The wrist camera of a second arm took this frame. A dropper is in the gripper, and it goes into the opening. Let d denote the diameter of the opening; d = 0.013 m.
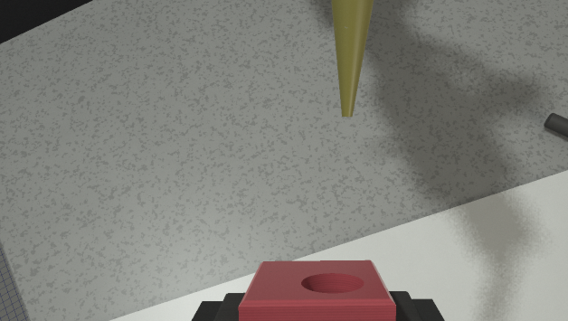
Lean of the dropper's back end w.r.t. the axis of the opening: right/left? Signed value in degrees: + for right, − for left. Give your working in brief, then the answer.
Leading end at [347, 116]
10 mm back along its center line: [349, 59]
If it were straight, that would be at [347, 60]
The difference has a component of 2.4 px right
At about 5.56 px/mm, that's 2.4 / 5.56 = 0.4 mm
Its back end leans asin(0.4 / 10) = 2° that way, so its leading end points left
Final answer: 2
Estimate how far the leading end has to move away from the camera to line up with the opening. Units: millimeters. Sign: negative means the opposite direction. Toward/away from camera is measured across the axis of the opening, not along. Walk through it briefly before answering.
Leading end at [347, 116], opening at [332, 282]
Gap along the axis ≈ 33.0 mm
Pushed straight in, it lands at [346, 288]
Its miss has a component of 5.6 px towards the camera
Scale that way ≈ 1.61 px/mm
Offset = 5.6 / 1.61 = 3.5 mm
Final answer: 3.5
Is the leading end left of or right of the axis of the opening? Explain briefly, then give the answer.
Leading end at [347, 116], opening at [332, 282]
Gap along the axis ≈ 33.0 mm
Pushed straight in, it lands at [346, 288]
Its miss has a component of 14.1 px right
Scale that way ≈ 4.96 px/mm
Offset = 14.1 / 4.96 = 2.8 mm
Final answer: Right
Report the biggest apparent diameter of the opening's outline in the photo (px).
63 px
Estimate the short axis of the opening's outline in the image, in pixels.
20 px
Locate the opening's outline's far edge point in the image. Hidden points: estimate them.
[333, 273]
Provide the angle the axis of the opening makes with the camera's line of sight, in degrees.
72 degrees
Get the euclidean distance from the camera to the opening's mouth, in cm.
8.4 cm
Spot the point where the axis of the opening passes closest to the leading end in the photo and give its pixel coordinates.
[332, 118]
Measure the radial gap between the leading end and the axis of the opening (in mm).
4.5 mm
